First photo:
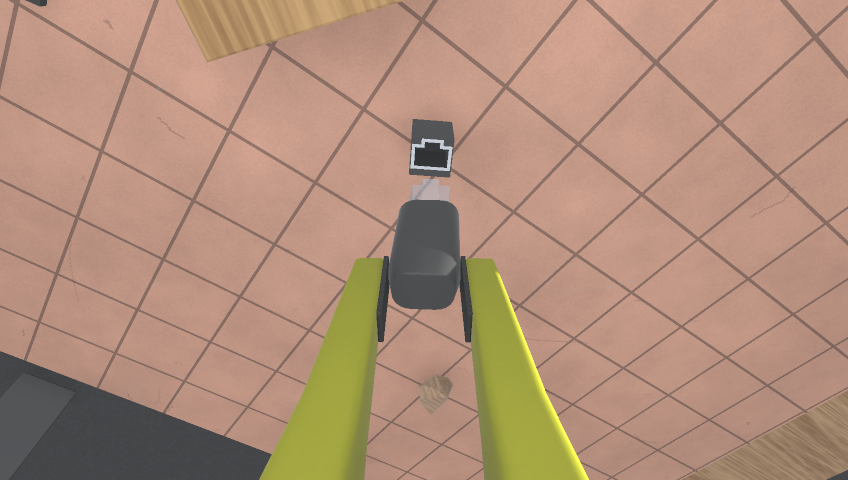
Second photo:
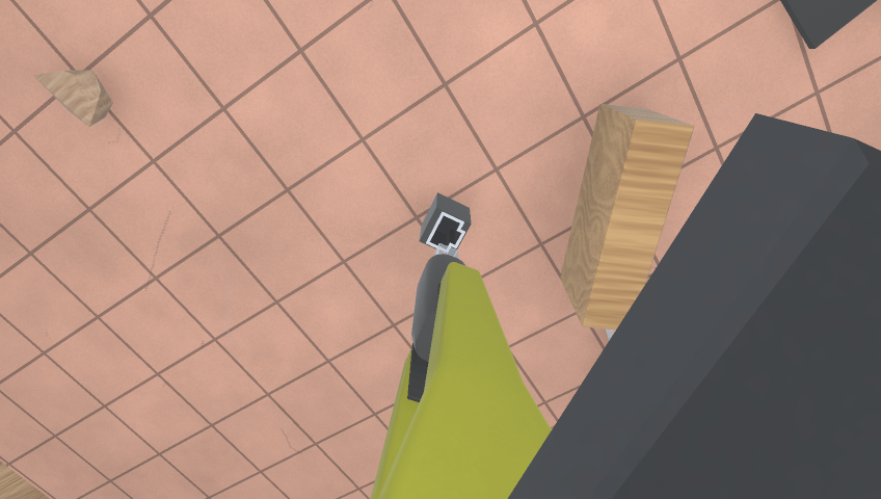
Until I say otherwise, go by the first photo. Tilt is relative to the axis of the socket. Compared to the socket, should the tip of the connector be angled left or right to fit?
Left.
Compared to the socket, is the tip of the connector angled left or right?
Right.
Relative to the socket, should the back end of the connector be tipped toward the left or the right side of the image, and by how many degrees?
Toward the right side, 3 degrees
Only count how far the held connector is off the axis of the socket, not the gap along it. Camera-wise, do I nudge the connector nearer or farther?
nearer
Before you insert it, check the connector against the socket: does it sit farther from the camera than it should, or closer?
Farther
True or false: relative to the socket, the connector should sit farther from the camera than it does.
False
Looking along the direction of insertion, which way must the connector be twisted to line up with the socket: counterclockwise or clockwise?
clockwise
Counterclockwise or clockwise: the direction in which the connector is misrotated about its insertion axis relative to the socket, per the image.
counterclockwise
